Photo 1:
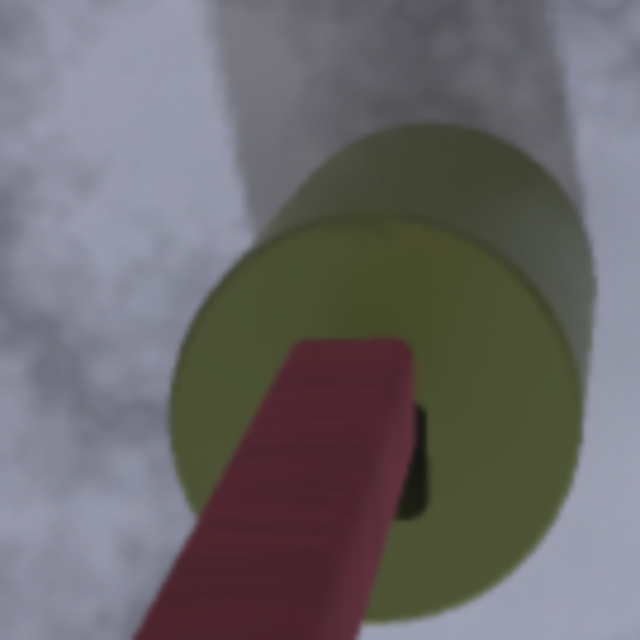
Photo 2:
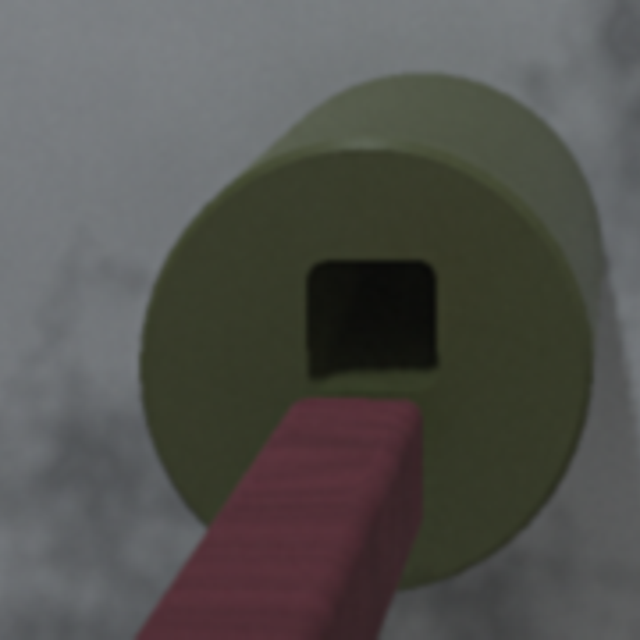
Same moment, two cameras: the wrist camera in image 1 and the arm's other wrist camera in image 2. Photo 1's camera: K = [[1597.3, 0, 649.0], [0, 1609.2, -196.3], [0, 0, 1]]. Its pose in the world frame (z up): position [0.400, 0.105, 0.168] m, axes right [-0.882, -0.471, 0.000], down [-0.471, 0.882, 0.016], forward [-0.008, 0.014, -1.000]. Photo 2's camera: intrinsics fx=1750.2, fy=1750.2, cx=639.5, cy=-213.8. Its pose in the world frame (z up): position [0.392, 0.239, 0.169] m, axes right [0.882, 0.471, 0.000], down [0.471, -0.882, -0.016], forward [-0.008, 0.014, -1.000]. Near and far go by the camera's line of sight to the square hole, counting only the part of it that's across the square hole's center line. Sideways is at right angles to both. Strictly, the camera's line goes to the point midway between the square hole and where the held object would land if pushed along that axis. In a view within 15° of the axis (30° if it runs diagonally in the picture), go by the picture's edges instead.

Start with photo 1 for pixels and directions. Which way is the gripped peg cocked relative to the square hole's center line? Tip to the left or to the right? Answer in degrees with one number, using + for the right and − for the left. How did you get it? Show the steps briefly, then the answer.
Tip at (351, 400)
30 mm back along its center line: (291, 546)
If it were straight, that would be at (283, 542)
The difference has a component of 9.5 px to the right
At about 12.19 px/mm, that's 9.5 / 12.19 = 0.8 mm
Its back end leans asin(0.8 / 30) = 2° that way, so its tip points to the left
Answer: -2

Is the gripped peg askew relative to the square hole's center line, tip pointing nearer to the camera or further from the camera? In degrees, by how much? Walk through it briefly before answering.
If it were straight, the gripped peg would be seen about 23° from end-on
It's seen about 23° from end-on
Its back end leans 23 - 23 = 0°
Answer: 0°

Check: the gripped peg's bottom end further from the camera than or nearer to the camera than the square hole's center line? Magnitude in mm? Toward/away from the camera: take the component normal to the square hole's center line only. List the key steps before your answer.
Photo 1: tip at (351, 400), square hole at (367, 460)
Photo 2: tip at (354, 468), square hole at (372, 325)
Let g be the gap along the axis, d the offset away from photo 1's camera, and s the offset to the right in photo 1
s ≈ -4.1 mm
In photo 1 it looks -4.5 mm out along the axis: 0.42 g + 0.91 d + 0.02 s = -4.5
In photo 2 it looks 11.7 mm out along the axis: 0.31 g - 0.95 d + 0.06 s = 11.7
Solving: g = 9.8 mm, d = -9.4 mm
Answer: nearer, 9.4 mm
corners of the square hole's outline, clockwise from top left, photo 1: (306, 401), (426, 399), (428, 519), (309, 521)
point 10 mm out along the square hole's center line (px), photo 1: (350, 502)
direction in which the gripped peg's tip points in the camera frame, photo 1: [-0.02, -0.03, 1.00]
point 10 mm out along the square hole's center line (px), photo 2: (355, 357)
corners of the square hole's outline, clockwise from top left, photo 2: (305, 260), (437, 258), (438, 390), (307, 392)
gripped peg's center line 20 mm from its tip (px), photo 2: (308, 557)
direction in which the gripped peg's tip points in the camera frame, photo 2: [0.02, 0.03, 1.00]
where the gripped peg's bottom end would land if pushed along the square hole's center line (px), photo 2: (371, 430)
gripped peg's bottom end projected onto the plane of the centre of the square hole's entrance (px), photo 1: (368, 364)
